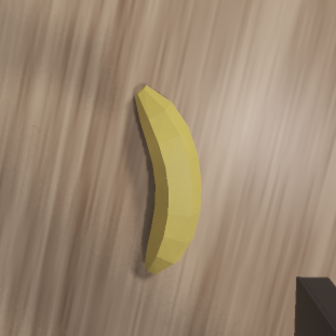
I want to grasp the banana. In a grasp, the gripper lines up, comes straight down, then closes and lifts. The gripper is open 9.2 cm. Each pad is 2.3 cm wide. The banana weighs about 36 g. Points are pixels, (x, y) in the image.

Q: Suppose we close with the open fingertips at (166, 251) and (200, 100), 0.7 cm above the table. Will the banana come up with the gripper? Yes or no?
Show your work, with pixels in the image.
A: Way in: a finger hits the banana at (173, 261).
Answer: No
